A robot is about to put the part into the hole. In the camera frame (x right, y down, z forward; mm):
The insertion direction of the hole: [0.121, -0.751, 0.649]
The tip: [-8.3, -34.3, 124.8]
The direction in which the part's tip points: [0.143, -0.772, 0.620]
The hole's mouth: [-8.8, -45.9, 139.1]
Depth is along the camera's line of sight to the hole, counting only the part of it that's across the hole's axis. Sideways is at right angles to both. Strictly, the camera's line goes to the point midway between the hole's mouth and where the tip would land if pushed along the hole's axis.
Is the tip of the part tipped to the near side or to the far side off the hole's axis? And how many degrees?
2° to the near side
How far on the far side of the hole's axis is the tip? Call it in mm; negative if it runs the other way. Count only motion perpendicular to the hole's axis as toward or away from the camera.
-3.8
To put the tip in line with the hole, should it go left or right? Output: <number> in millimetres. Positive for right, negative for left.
-1.6
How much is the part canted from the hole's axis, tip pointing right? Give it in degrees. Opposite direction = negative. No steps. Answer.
1
